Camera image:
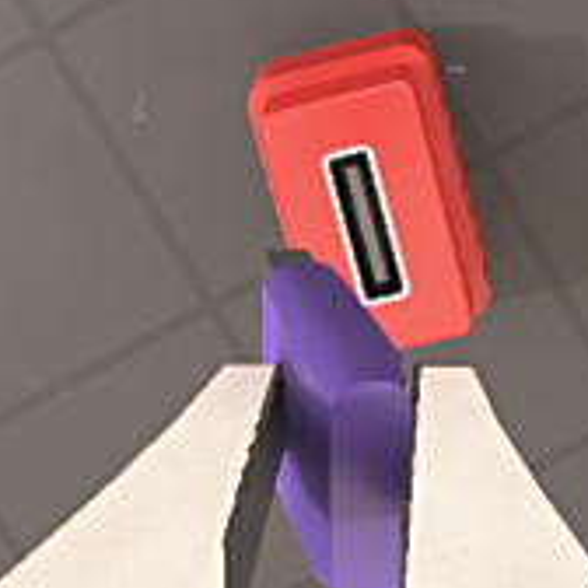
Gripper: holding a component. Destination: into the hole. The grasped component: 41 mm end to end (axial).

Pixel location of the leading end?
(286, 339)
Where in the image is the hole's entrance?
(366, 226)
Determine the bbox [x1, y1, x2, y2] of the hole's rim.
[325, 148, 406, 302]
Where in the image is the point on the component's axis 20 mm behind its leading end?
(323, 404)
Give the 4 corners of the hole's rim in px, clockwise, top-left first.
(325, 159), (367, 148), (406, 292), (365, 302)
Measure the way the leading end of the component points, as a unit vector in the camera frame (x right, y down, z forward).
[-0.24, -0.22, 0.95]
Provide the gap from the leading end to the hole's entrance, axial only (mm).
44.5
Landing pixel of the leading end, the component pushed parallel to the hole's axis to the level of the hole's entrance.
(315, 215)
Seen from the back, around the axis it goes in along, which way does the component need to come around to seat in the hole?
Counterclockwise
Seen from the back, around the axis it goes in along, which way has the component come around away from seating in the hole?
Clockwise
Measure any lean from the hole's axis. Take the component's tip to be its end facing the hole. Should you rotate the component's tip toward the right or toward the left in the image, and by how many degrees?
Toward the right, 13°
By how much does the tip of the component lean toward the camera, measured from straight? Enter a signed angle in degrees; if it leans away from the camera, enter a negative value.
-5°
